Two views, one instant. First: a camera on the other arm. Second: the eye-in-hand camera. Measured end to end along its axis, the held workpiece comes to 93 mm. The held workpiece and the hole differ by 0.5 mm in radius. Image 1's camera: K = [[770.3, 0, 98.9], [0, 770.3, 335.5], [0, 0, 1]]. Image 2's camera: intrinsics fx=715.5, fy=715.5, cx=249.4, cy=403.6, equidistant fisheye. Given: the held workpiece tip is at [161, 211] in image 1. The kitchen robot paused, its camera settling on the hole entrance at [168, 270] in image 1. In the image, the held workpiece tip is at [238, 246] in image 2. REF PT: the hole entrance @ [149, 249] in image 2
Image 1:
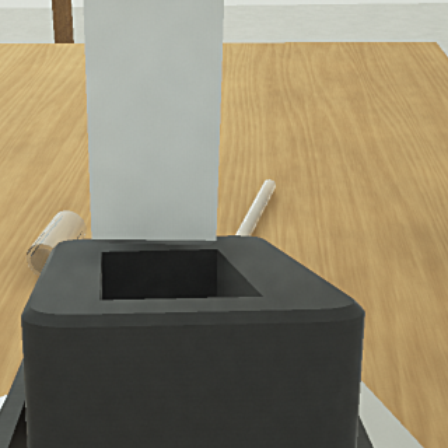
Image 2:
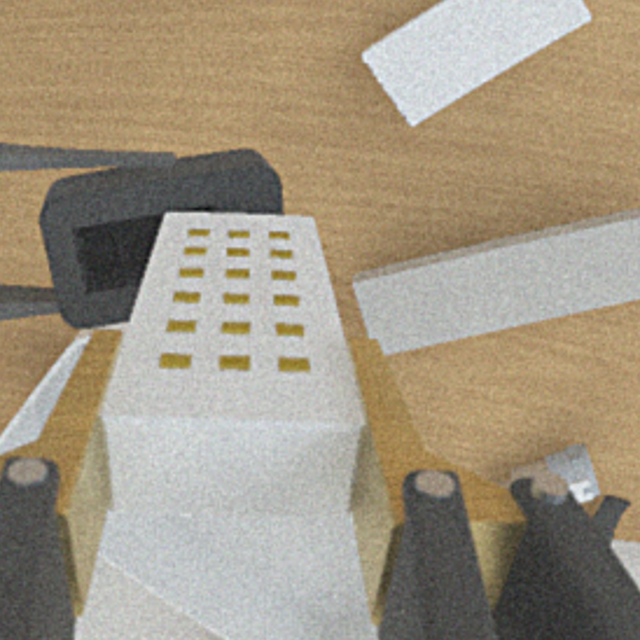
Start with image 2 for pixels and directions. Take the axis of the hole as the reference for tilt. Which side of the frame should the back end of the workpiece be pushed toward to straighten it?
Right

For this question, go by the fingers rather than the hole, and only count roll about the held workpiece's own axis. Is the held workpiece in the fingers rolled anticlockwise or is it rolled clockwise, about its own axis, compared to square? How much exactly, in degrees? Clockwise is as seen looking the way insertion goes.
0 deg

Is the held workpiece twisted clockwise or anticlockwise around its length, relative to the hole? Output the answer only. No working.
Clockwise

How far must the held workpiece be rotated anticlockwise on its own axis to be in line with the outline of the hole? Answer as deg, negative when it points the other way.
8
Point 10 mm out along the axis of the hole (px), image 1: [168, 198]
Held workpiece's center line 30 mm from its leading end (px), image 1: [162, 17]
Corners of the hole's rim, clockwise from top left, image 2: [71, 228], [216, 204], [224, 271], [85, 294]
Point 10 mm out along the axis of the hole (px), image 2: [150, 263]
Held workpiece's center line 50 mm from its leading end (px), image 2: [235, 335]
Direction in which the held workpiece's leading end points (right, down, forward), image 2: [0.00, -0.55, 0.84]
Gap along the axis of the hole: 6 mm
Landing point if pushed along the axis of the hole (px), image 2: [235, 238]
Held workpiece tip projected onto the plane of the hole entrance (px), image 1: [161, 247]

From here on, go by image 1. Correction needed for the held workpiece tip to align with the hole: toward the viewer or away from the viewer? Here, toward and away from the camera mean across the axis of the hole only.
Toward

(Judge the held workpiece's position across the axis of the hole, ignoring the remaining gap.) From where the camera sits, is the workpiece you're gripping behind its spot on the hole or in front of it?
Behind
